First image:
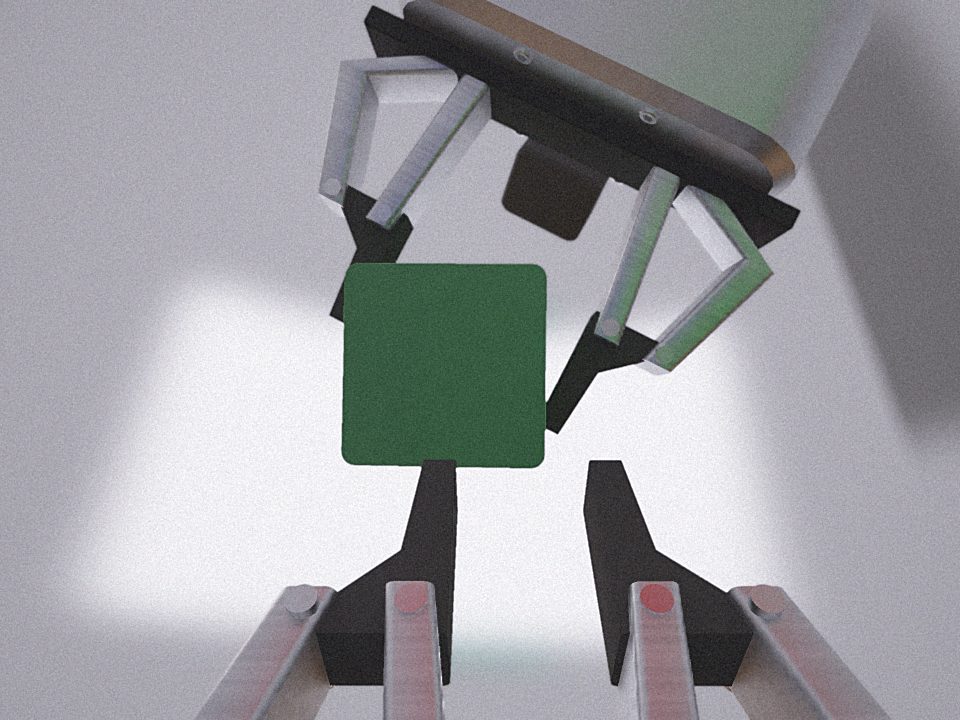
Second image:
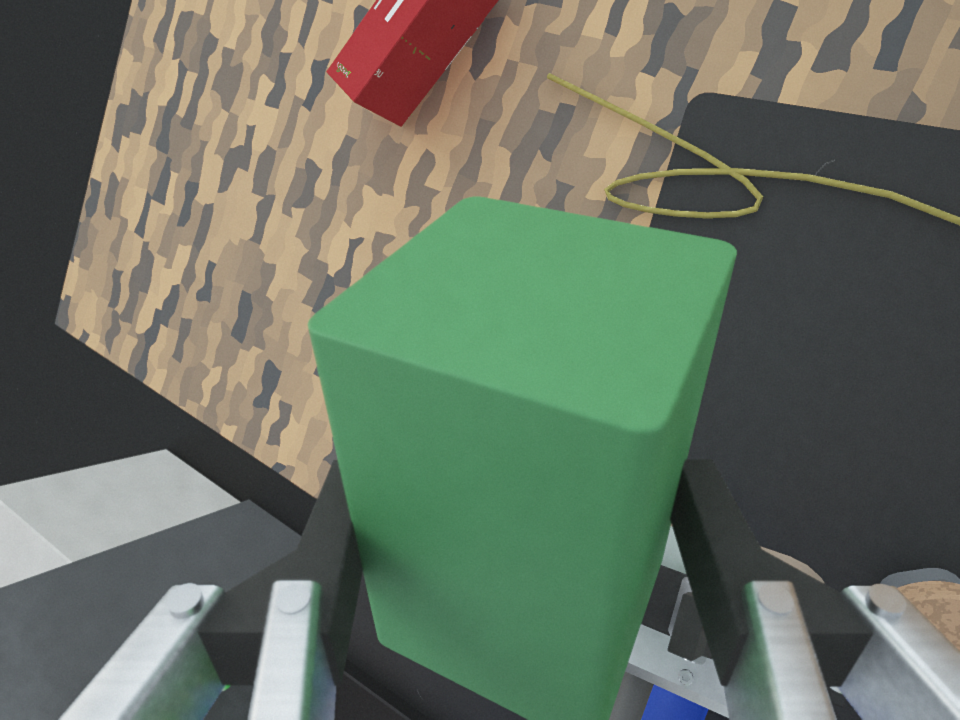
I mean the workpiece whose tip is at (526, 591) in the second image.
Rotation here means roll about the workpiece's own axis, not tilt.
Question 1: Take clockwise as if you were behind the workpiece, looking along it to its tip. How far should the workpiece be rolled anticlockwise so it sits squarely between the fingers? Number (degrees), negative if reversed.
+27
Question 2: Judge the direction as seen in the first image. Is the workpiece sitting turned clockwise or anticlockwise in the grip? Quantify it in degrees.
Anticlockwise, 27 degrees
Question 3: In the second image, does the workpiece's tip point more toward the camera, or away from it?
Away
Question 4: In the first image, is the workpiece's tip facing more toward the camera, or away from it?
Toward
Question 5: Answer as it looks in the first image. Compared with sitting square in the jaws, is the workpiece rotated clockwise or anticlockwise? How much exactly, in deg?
Anticlockwise, 27 degrees
